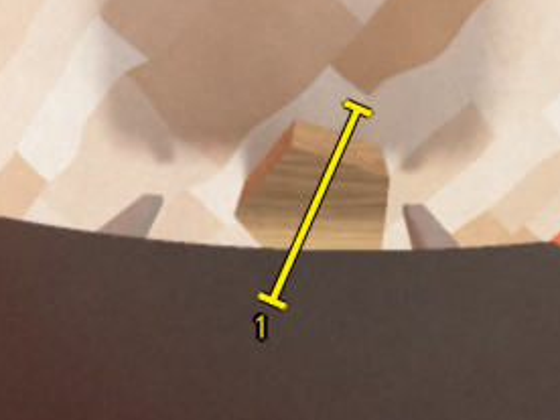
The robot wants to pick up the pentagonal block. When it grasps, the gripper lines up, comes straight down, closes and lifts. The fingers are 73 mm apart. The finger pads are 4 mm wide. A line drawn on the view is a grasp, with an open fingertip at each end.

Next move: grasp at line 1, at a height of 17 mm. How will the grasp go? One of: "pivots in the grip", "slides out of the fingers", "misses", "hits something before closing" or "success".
success
